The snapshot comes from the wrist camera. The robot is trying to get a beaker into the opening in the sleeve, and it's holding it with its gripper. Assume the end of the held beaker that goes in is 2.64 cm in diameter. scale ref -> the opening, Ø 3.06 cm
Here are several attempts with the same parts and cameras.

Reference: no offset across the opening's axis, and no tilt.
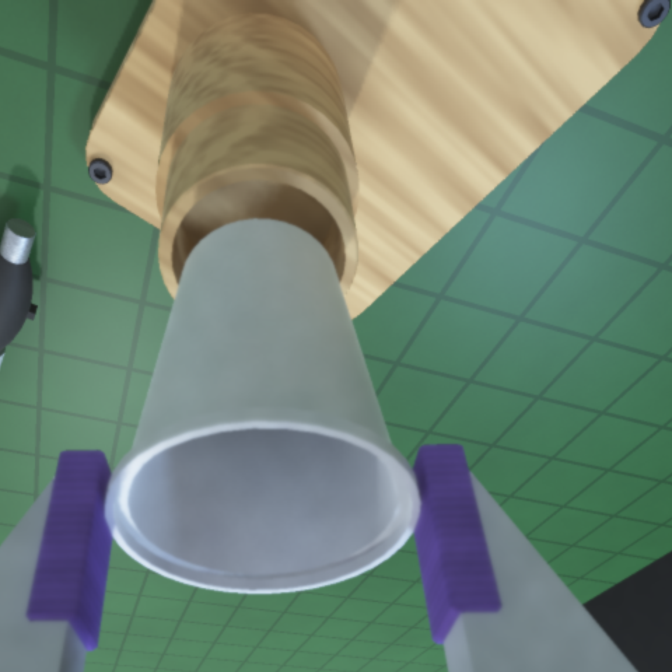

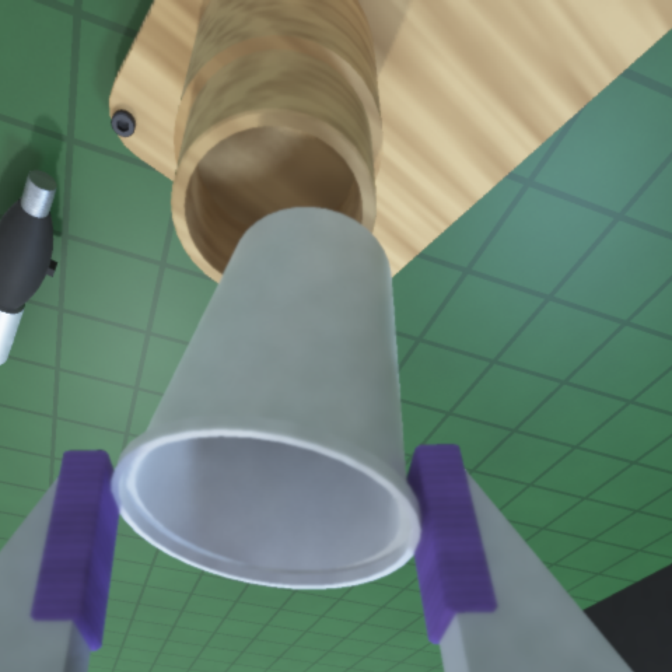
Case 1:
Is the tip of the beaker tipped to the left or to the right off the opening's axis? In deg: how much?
right, 7 degrees

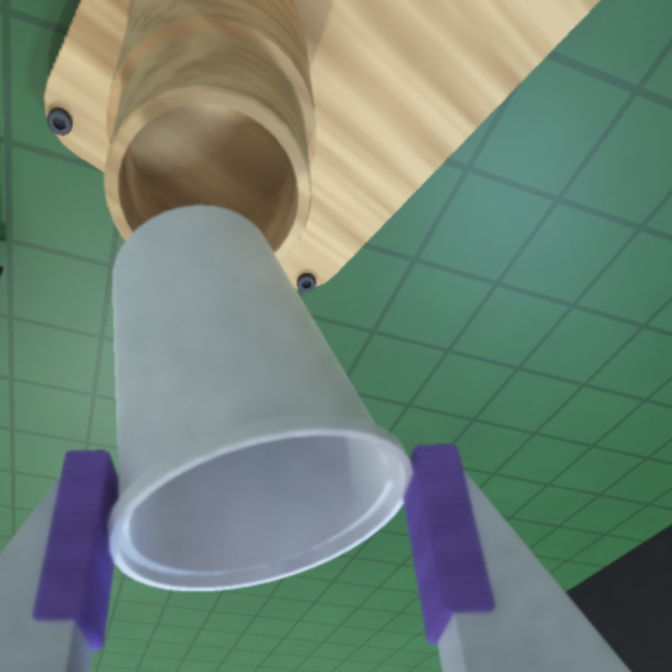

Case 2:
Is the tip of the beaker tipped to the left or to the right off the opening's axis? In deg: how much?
left, 14 degrees

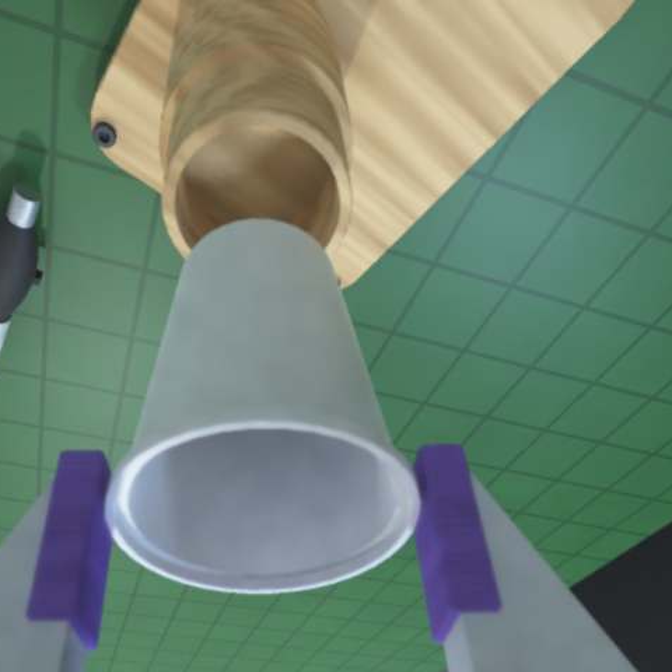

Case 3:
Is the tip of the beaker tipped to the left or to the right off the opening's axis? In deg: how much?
0 degrees

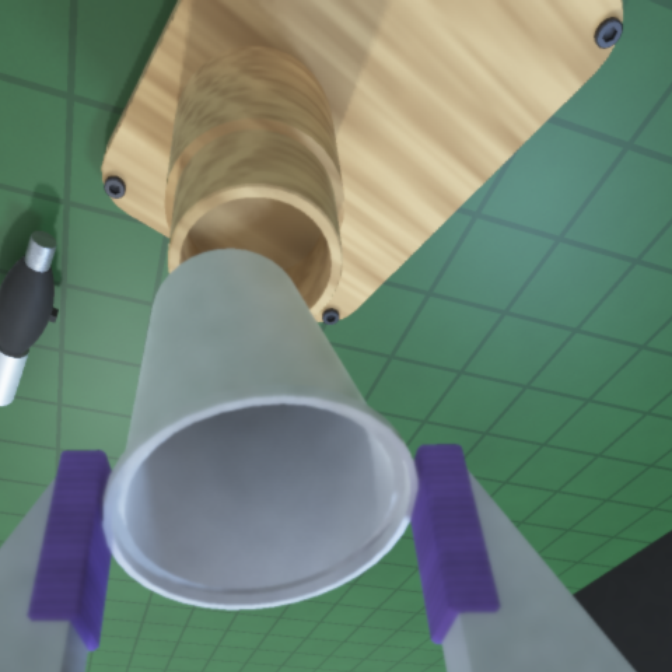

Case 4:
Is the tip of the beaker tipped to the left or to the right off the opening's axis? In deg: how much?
left, 7 degrees

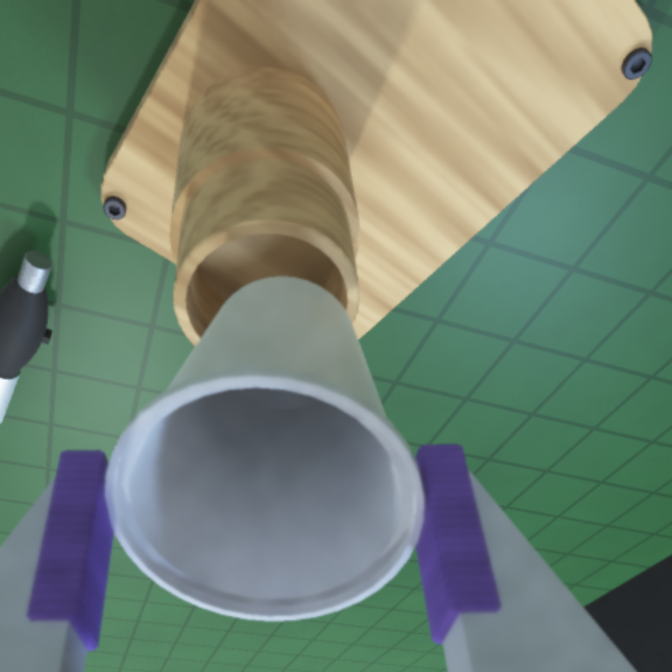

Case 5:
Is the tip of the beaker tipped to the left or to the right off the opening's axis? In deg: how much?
right, 5 degrees

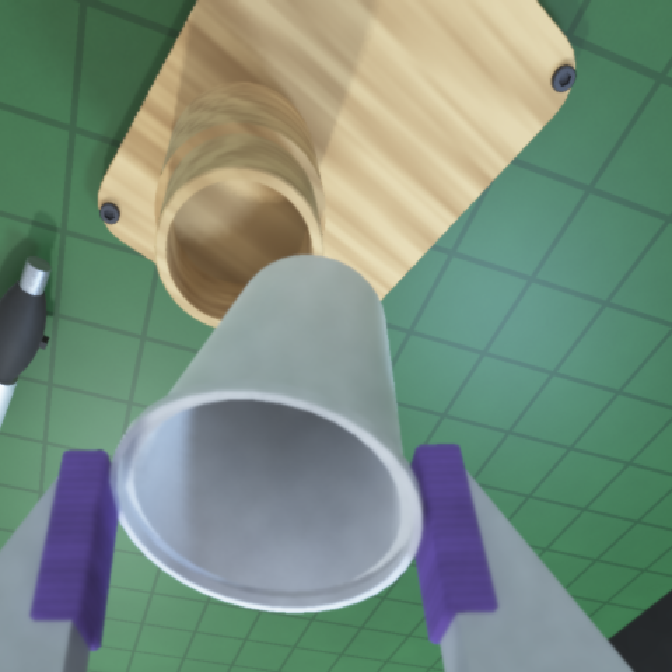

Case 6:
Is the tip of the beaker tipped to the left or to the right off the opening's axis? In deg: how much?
right, 11 degrees

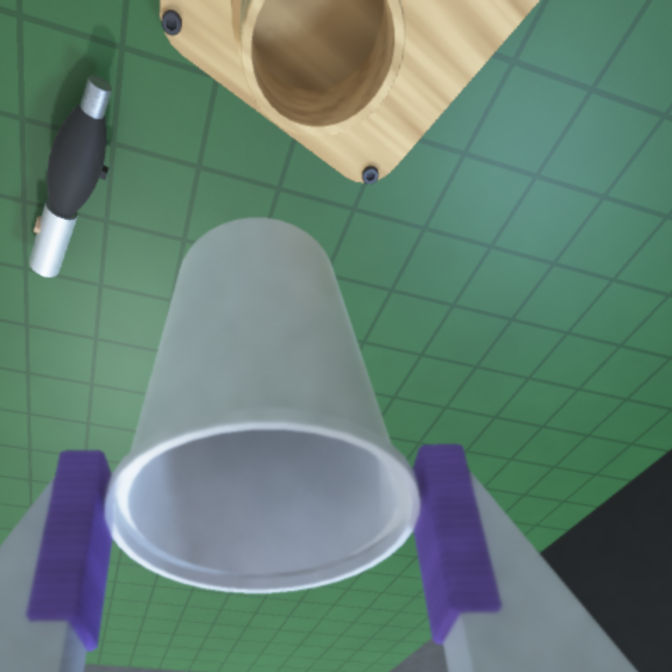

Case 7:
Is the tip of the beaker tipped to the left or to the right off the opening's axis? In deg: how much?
0 degrees
